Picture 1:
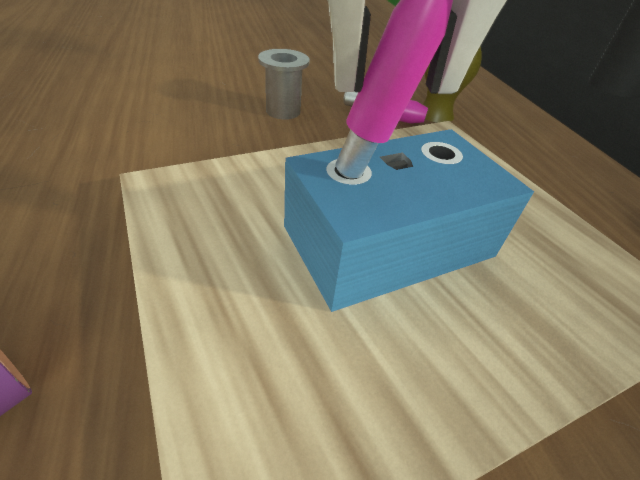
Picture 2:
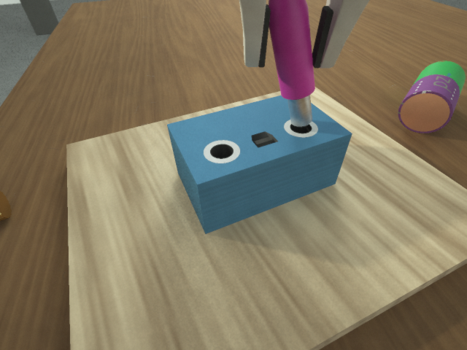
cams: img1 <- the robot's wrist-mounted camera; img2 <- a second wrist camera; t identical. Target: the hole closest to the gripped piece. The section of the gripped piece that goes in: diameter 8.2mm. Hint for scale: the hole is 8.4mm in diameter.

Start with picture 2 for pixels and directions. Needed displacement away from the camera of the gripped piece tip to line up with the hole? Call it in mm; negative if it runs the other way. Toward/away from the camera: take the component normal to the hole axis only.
-2.0
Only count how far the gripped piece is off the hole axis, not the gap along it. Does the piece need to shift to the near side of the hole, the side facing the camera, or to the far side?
near
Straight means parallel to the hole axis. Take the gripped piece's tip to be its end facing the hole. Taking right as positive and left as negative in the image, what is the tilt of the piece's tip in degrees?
14.2°
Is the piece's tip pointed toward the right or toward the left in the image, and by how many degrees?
Toward the right, 14.2°
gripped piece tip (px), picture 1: x=347, y=171
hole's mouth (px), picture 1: x=349, y=170
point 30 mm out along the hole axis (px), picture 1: x=366, y=61
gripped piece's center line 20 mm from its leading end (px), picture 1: x=378, y=107
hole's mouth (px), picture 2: x=300, y=127
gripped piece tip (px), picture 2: x=302, y=122
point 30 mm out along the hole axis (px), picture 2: x=314, y=47
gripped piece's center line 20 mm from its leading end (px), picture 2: x=295, y=74
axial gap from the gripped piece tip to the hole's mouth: 0.9 mm
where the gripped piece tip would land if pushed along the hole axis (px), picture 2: x=301, y=124
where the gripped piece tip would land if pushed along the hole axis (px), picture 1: x=347, y=174
